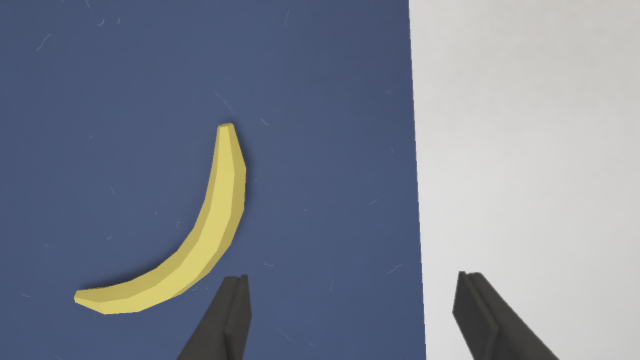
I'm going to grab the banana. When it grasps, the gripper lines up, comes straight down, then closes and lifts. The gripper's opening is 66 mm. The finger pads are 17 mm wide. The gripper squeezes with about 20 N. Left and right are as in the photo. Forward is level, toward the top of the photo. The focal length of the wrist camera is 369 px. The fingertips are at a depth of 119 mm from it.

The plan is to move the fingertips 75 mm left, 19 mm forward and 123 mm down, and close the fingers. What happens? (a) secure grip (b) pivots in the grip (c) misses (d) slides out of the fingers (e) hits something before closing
a
